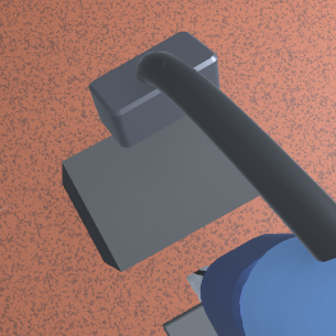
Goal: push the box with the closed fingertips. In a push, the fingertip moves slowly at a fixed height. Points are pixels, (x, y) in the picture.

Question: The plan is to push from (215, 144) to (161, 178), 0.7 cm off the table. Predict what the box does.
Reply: It slides along with almost no turn.

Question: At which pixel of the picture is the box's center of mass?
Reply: (145, 187)

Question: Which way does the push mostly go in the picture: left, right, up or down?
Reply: left
